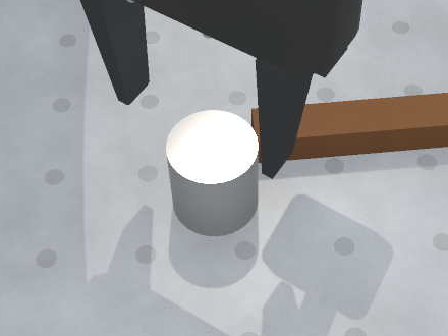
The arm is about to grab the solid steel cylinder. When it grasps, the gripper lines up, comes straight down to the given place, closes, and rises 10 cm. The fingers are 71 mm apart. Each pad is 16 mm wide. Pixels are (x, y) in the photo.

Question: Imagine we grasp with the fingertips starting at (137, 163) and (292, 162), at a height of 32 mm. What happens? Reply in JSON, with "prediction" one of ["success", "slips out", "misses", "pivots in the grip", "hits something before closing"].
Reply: {"prediction": "success"}
